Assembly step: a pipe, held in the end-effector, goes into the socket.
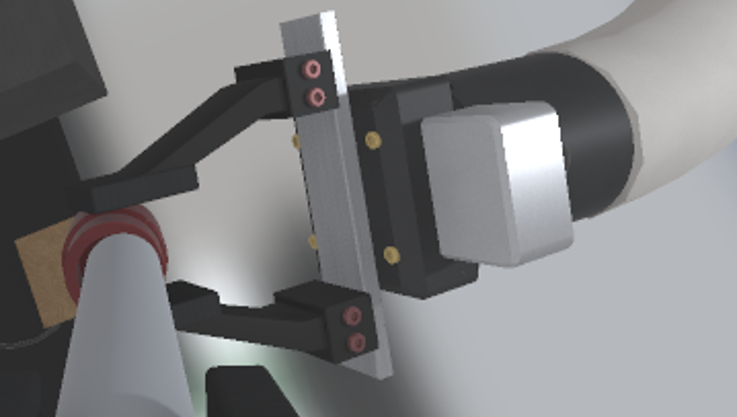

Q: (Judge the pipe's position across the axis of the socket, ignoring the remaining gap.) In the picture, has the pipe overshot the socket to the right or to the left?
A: It has overshot to the right.
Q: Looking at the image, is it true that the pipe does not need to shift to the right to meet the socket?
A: Yes
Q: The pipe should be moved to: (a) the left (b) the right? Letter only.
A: a
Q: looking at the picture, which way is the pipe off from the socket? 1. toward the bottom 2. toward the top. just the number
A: 2
